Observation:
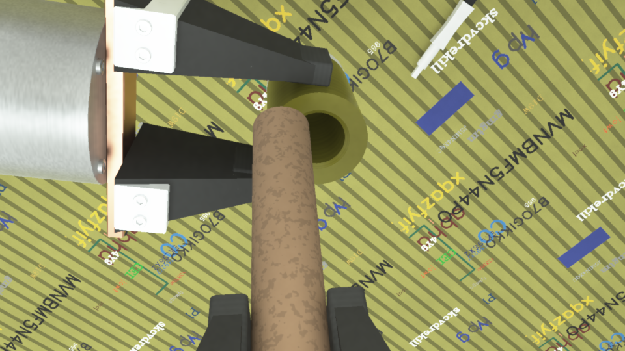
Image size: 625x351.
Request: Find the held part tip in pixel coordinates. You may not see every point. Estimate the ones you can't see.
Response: (280,123)

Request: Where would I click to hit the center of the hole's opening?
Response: (317,140)

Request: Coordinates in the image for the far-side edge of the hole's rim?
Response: (320,164)

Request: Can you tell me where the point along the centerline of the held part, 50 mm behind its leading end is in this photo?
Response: (286,257)

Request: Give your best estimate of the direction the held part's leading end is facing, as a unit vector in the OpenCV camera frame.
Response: [-0.07, -0.71, 0.70]

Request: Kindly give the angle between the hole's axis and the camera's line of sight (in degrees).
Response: 25.0°

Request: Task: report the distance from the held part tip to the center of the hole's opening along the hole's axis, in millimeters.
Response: 10.5 mm

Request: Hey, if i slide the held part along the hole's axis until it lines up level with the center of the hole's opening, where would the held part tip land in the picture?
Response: (280,111)

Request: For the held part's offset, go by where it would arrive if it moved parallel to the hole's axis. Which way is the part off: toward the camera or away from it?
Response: Toward the camera, 12.1 mm.

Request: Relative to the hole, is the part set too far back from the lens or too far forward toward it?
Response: Too far forward toward the lens, 12.1 mm.

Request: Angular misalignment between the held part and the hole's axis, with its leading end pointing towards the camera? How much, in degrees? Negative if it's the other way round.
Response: 17.8

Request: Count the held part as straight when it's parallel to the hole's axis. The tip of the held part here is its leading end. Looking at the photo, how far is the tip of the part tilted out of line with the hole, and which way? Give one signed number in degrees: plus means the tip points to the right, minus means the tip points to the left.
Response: 2.3°

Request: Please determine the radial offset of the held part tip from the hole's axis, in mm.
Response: 16.4 mm
